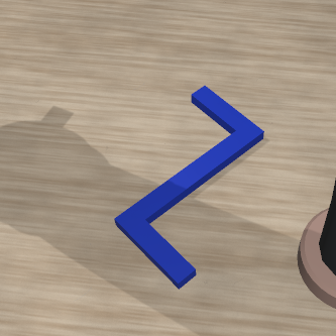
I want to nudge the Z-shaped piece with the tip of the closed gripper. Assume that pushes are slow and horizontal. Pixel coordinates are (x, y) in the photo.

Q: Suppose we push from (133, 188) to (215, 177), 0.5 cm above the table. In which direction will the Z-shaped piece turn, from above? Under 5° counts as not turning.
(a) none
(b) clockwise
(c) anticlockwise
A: c
